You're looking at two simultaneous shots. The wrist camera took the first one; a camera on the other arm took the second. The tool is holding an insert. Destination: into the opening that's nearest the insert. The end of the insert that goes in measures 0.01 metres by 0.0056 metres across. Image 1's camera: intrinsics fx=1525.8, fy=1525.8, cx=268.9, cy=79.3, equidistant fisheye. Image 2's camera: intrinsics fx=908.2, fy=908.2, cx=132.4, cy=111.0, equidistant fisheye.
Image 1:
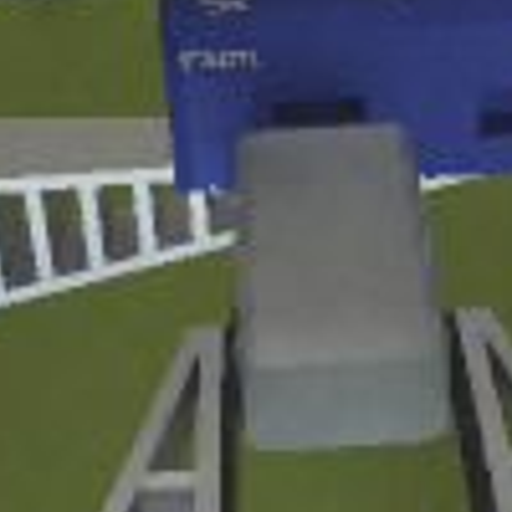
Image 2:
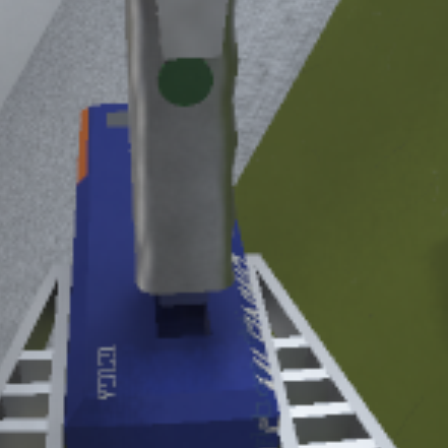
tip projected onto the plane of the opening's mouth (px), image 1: (319, 124)
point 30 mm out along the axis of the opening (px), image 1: (334, 278)
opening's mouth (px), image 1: (319, 124)
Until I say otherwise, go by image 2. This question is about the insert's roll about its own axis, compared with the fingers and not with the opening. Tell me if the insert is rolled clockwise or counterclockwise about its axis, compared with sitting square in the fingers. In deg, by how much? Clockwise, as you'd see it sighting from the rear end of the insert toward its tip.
0°
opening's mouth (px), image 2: (181, 309)
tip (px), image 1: (321, 144)
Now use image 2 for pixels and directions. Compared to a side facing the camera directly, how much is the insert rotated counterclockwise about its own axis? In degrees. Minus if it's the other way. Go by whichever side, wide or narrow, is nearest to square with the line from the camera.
+4
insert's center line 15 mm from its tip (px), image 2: (179, 174)
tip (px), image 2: (181, 281)
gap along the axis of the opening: 4 mm
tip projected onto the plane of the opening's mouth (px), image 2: (181, 309)
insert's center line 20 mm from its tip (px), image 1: (331, 245)
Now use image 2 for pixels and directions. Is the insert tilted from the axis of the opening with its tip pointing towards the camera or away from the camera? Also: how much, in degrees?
0°
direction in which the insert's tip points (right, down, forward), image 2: [0.04, 0.90, 0.43]
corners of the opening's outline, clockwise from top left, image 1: (270, 103), (365, 97), (367, 145), (274, 151)
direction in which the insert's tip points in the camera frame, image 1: [-0.02, -0.48, 0.88]
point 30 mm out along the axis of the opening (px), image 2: (178, 88)
